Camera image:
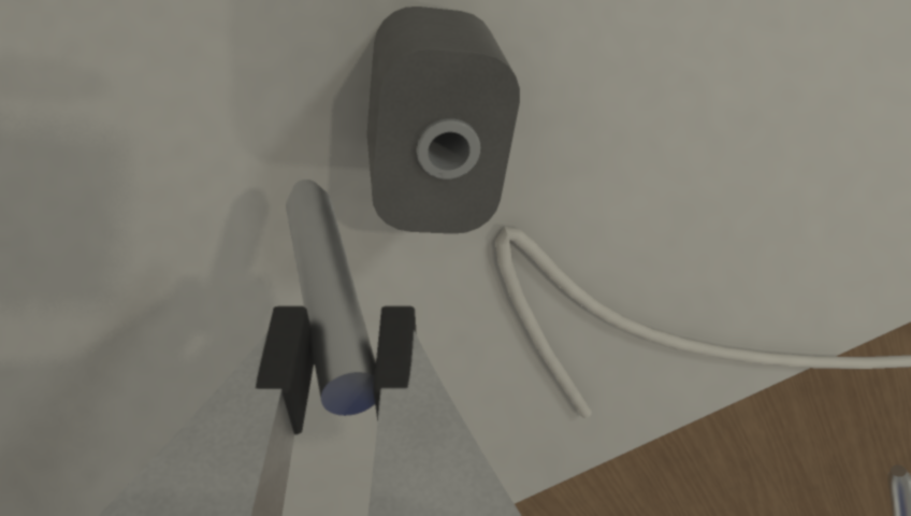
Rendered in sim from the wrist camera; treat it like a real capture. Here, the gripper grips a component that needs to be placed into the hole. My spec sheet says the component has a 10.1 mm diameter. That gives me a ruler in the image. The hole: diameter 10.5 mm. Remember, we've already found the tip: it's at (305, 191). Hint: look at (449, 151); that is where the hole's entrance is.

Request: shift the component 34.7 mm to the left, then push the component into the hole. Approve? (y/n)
No. That move goes the wrong way. Swing the component's tail end 8 deg to the left and 3 deg toward the viewer, pivoting on its tip. Shift the component 34.7 mm to the right. Then push it straight in.
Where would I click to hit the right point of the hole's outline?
(470, 149)
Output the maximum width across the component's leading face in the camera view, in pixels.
28 px
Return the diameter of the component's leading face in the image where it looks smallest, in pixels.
24 px
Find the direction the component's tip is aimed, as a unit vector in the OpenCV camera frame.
[-0.28, -0.59, 0.76]
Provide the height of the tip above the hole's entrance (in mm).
12.4 mm
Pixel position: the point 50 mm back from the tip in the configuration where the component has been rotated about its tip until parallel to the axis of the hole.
(296, 334)
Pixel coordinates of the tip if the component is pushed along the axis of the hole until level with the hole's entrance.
(307, 166)
